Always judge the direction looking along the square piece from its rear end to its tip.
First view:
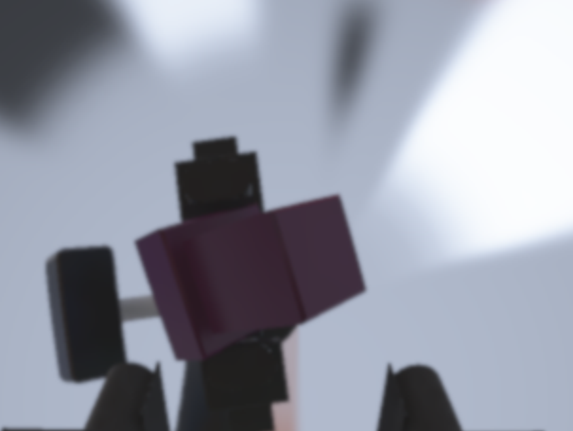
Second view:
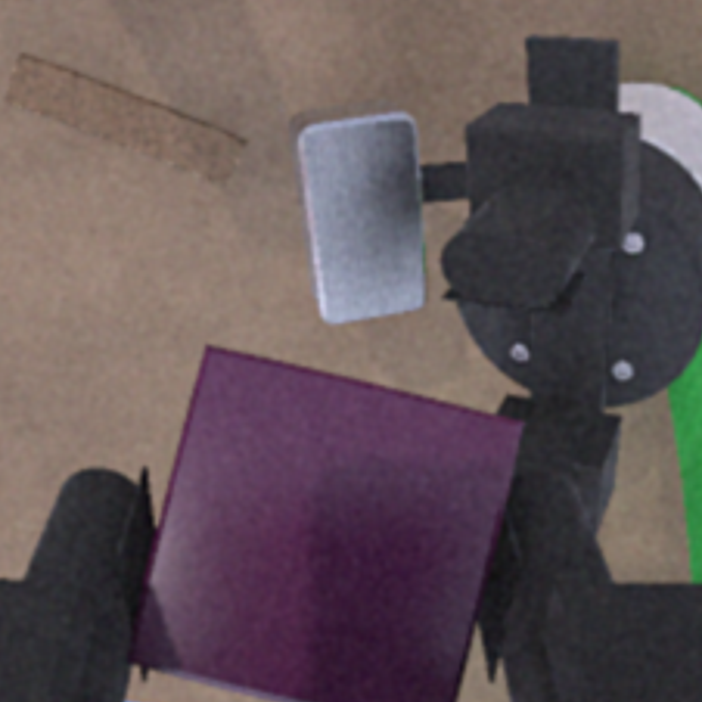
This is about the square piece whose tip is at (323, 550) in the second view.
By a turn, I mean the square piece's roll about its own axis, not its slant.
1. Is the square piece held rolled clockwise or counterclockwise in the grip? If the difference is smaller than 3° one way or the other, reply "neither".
Clockwise
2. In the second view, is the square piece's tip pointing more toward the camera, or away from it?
Away
